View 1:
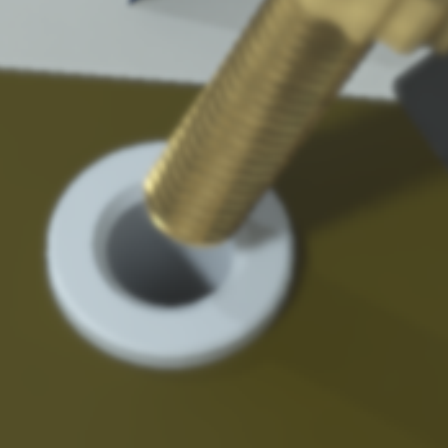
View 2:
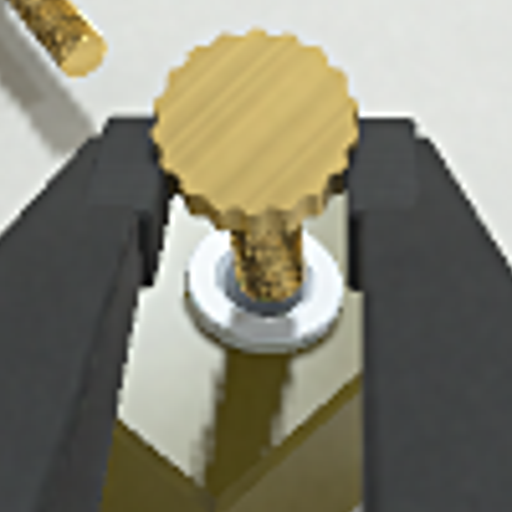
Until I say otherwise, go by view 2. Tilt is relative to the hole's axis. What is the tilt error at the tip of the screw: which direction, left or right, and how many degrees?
Right, 6°

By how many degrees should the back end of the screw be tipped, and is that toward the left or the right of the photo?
6°, toward the right.

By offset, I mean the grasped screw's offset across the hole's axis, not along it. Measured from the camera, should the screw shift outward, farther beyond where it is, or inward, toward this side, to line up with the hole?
Outward

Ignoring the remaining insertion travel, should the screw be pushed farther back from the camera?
Yes.

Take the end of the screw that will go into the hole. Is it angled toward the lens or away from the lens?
Away from the lens

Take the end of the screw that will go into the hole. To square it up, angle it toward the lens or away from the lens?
Toward the lens
